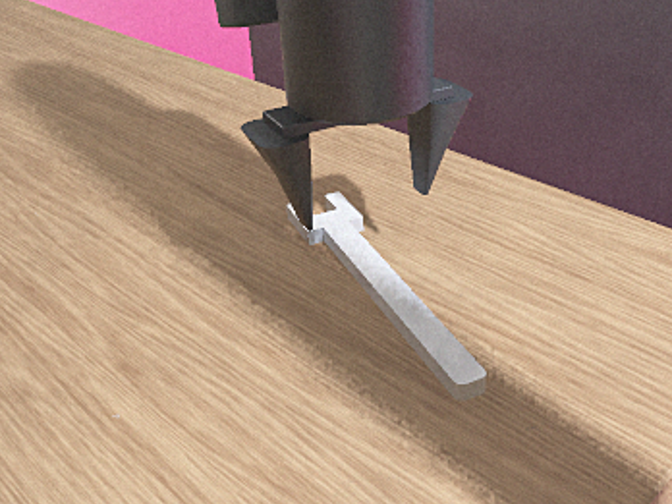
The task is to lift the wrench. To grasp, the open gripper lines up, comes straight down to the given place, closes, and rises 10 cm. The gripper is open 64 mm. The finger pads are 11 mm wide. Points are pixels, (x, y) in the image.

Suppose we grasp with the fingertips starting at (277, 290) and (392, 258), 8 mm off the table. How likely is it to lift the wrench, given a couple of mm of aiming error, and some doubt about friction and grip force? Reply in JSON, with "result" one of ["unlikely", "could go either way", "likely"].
{"result": "could go either way"}
